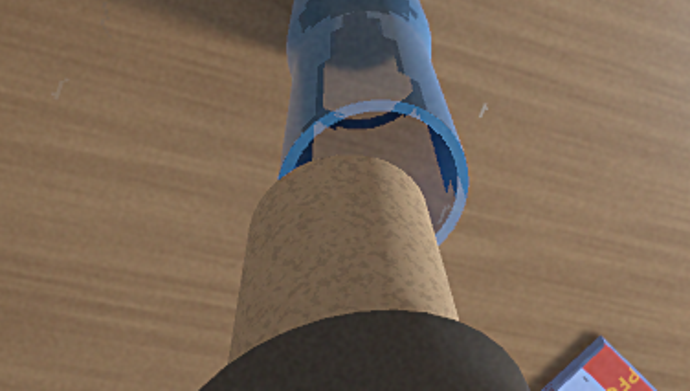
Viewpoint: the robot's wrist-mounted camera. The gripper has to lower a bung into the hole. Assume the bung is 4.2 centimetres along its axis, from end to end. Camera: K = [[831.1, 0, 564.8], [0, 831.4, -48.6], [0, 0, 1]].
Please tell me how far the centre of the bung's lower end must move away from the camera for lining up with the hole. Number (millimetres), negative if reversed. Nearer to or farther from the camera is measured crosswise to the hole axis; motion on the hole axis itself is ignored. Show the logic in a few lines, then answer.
Leading end at (340, 230), hole at (375, 189)
Gap along the axis ≈ 12.9 mm
Pushed straight in, it lands at (340, 176)
Its miss has a component of 17.0 px nearer to the camera
Scale that way ≈ 7.75 px/mm
Offset = 17.0 / 7.75 = 2.2 mm
Answer: 2.2

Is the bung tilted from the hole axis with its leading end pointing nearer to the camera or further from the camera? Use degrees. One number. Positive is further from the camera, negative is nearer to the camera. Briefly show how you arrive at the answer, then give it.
If it were straight, the bung would be seen about 28° from end-on
It's seen about 36° from end-on
Its rear end leans 36 - 28 = 8° further from the camera, so its leading end points nearer to the camera
Answer: -8

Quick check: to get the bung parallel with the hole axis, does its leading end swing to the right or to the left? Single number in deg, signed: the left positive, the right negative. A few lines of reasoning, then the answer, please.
Leading end at (340, 230)
10 mm back along its center line: (345, 296)
If it were straight, that would be at (341, 284)
The difference has a component of 2.4 px to the right
At about 11.2 px/mm, that's 2.4 / 11.2 = 0.2 mm
Its rear end leans asin(0.2 / 10) = 1° that way, so its leading end points to the left
Answer: -1

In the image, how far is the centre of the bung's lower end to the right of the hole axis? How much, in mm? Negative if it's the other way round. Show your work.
Leading end at (340, 230), hole at (375, 189)
Gap along the axis ≈ 12.9 mm
Pushed straight in, it lands at (340, 176)
Its miss has a component of 34.6 px to the left
Scale that way ≈ 8.64 px/mm
Offset = 34.6 / 8.64 = 4.0 mm
Answer: -4.0

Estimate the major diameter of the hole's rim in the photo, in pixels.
172

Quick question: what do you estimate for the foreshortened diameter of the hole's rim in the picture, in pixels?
151

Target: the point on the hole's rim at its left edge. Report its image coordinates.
(288, 200)

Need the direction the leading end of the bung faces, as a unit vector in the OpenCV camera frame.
[-0.28, -0.32, 0.91]

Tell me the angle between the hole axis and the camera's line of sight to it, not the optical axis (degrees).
26

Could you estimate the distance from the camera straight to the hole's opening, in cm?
10.7 cm

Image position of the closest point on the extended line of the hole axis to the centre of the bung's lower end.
(381, 244)
